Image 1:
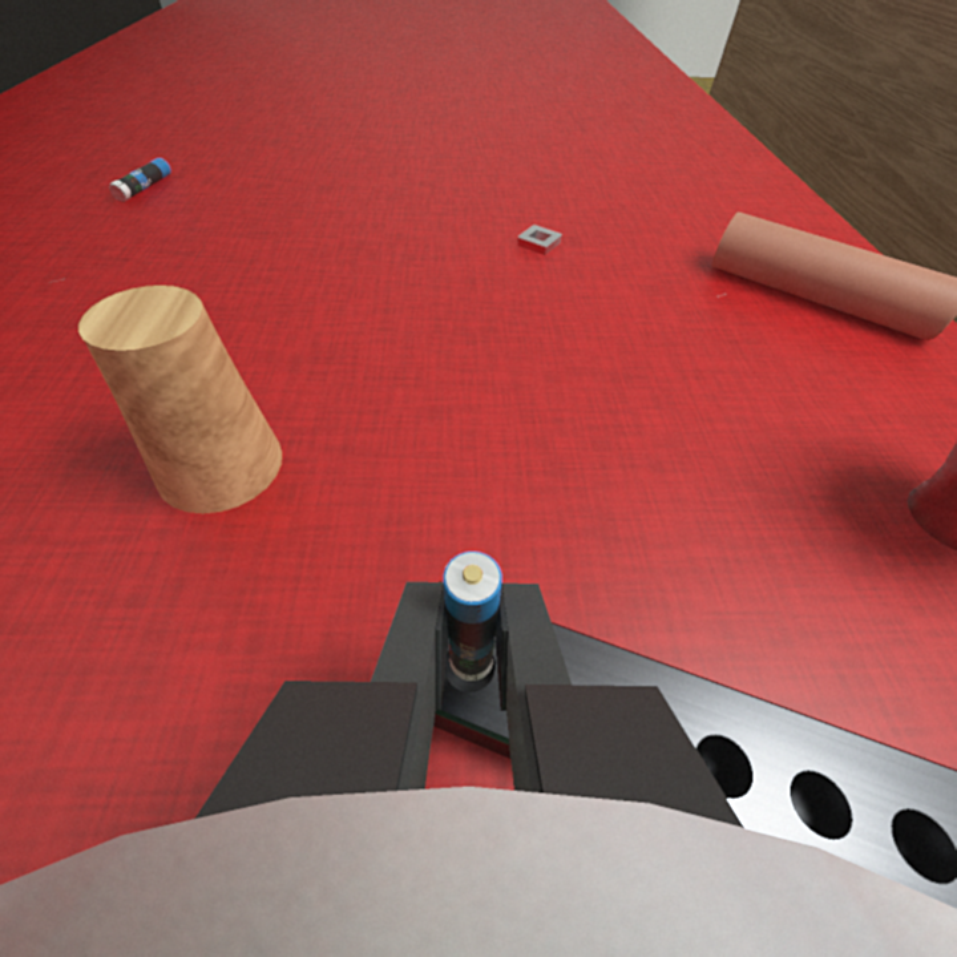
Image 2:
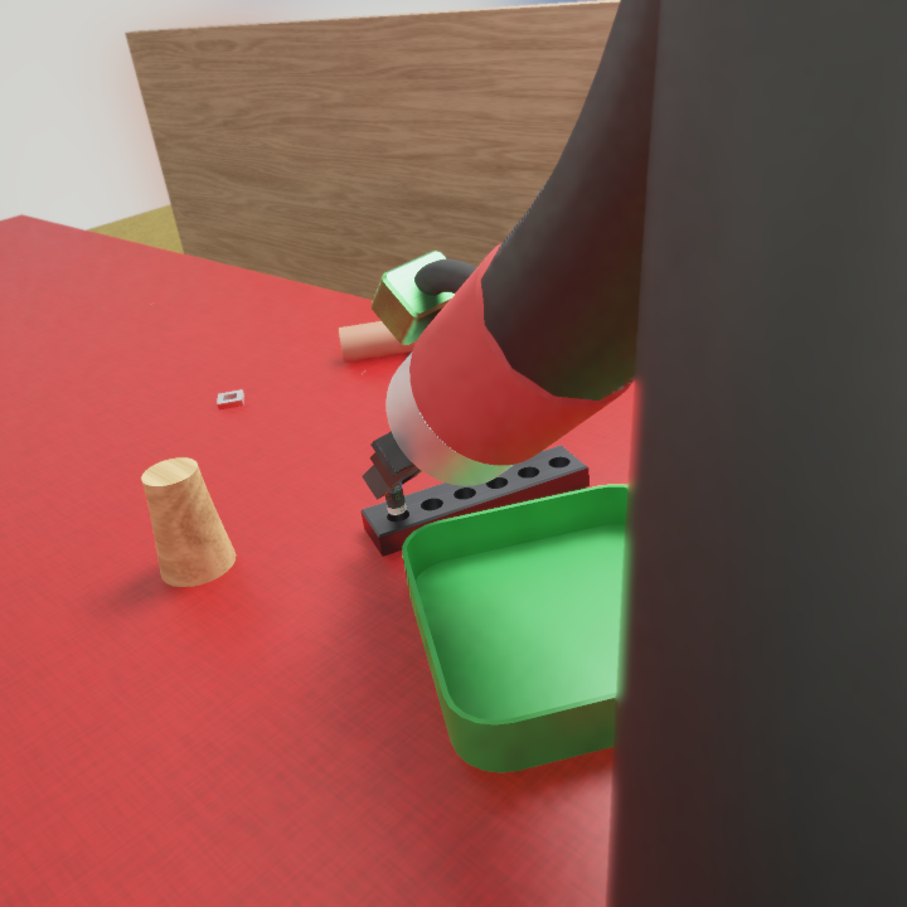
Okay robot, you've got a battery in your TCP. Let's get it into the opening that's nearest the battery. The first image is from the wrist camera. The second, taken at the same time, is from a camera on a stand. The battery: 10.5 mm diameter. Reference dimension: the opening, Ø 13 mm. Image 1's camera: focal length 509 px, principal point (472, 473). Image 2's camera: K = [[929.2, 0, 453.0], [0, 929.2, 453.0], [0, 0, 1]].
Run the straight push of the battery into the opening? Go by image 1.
Yes. It's lined up and straight, so push it straight in.
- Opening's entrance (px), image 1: (469, 665)
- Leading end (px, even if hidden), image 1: (471, 659)
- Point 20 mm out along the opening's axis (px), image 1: (473, 633)
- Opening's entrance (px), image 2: (398, 515)
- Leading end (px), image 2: (397, 510)
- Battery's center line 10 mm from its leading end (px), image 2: (394, 495)
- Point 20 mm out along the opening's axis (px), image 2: (392, 485)
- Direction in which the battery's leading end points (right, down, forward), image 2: [0.13, 0.85, 0.51]
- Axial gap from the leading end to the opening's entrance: 3.4 mm
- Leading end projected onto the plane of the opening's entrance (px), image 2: (398, 515)
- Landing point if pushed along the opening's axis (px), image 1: (470, 664)
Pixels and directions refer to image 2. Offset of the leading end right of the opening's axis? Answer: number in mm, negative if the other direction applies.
0.1
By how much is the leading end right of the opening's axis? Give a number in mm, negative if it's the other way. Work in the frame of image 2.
0.1
